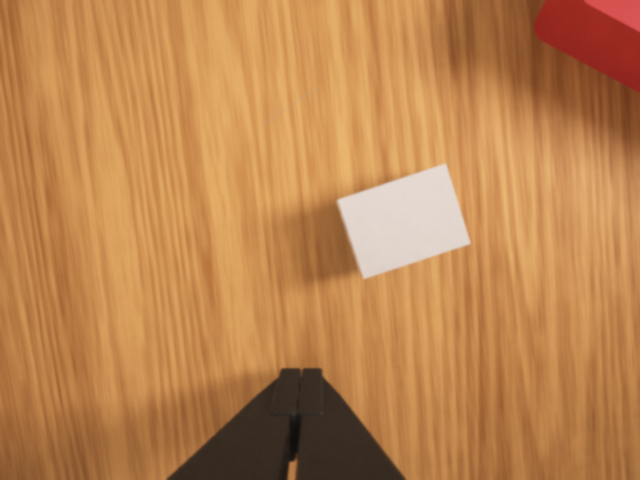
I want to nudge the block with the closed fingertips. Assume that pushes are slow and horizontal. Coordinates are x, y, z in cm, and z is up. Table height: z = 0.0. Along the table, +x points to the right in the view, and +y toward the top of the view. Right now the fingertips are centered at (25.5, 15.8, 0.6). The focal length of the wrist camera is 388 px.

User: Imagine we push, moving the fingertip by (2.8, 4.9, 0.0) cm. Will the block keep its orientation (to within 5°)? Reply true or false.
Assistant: false

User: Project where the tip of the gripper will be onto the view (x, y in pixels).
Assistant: (389, 234)
